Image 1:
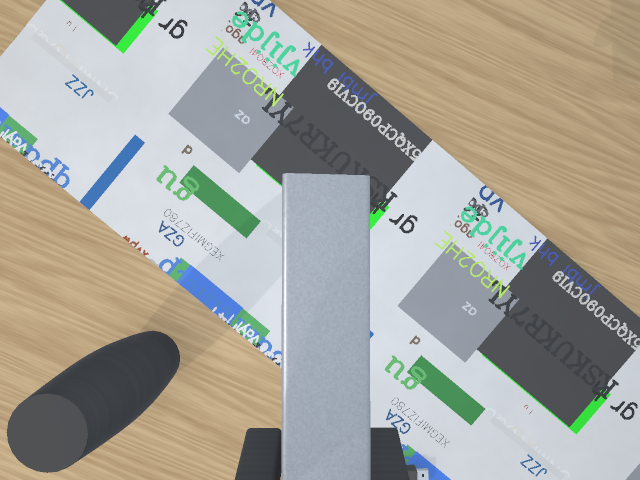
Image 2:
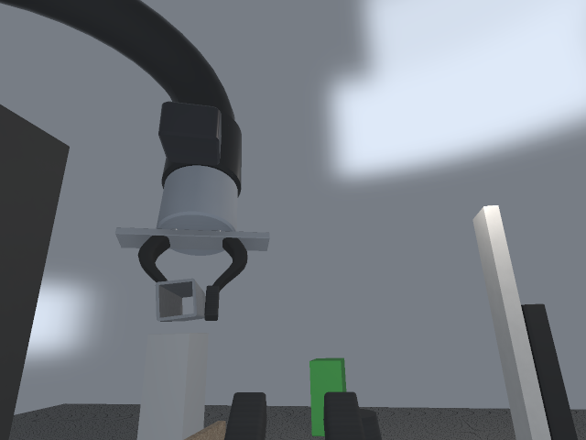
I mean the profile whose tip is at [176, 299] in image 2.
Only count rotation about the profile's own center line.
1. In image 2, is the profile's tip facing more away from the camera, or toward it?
Toward
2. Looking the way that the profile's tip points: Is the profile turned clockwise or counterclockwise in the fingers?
Clockwise
